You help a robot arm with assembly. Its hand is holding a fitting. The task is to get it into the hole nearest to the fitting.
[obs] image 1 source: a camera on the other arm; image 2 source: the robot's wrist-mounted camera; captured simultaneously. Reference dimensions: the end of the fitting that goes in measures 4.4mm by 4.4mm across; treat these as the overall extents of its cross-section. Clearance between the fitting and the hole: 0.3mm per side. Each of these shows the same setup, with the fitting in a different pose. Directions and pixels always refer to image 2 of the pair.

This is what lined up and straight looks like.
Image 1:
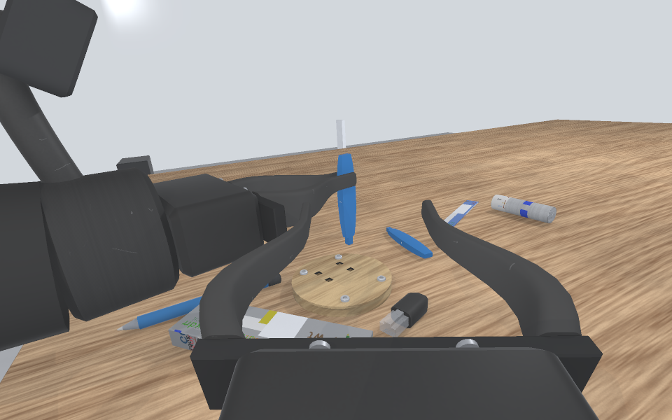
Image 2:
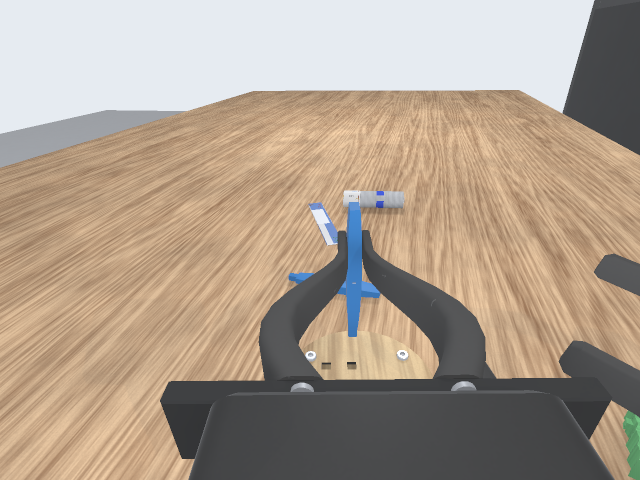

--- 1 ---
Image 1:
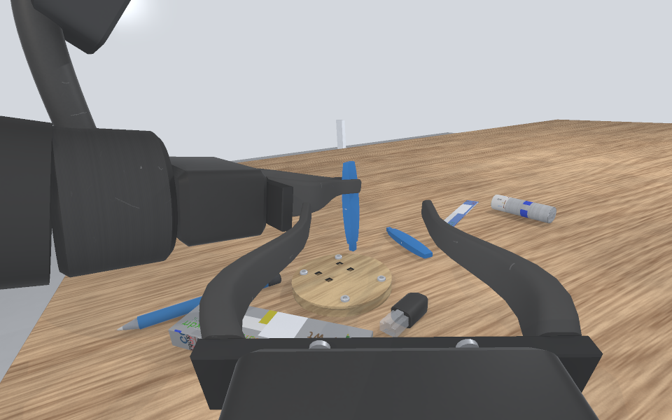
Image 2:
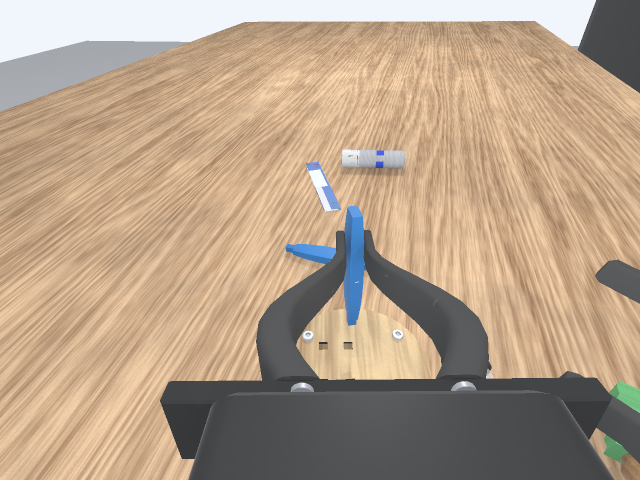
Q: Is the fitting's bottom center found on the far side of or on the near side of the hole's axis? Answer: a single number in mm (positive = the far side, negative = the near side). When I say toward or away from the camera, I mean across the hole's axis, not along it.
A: 2.5

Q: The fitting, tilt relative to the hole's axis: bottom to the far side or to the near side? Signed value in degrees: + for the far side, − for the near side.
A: 0.0

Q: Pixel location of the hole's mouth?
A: (348, 345)

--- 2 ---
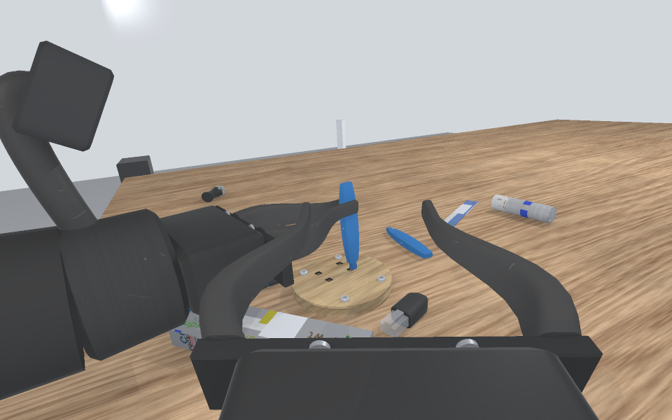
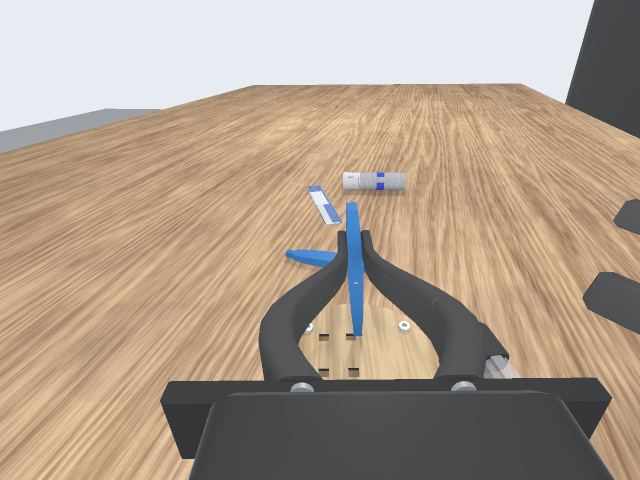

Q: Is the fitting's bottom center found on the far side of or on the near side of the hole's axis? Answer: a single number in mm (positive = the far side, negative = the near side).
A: 0.4

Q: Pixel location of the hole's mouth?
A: (350, 337)

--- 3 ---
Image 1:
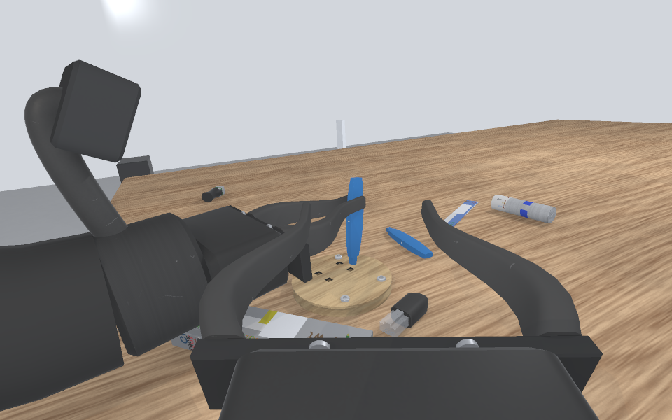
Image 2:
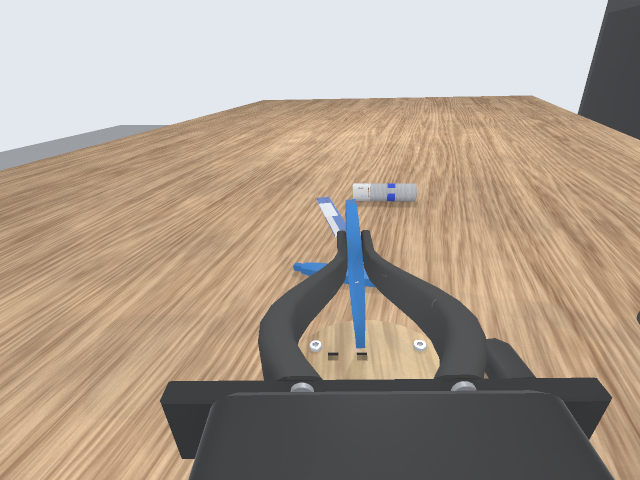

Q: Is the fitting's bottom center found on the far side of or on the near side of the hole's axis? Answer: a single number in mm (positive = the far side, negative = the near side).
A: 3.5

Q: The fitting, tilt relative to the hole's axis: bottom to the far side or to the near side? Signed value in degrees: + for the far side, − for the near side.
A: -8.8

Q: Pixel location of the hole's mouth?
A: (362, 356)
